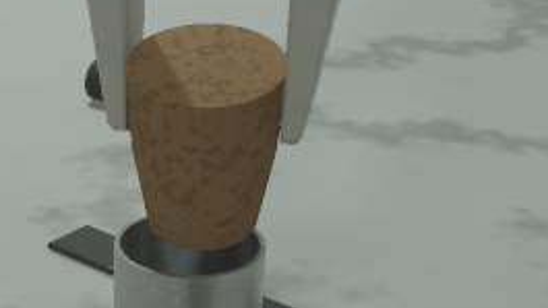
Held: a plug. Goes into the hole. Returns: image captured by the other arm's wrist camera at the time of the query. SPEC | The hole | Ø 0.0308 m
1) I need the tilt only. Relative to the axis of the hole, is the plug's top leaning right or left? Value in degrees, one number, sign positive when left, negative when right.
1
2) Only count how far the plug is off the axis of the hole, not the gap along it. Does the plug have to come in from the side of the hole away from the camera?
Yes
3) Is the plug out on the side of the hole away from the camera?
Yes
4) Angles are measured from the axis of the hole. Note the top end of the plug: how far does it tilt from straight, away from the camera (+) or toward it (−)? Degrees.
-12°
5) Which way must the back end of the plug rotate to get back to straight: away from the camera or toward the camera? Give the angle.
Away from the camera, 12°
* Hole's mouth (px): (189, 242)
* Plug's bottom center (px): (202, 216)
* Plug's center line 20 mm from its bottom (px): (204, 139)
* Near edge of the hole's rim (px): (187, 275)
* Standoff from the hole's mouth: 5.5 mm
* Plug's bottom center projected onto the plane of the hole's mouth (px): (201, 239)
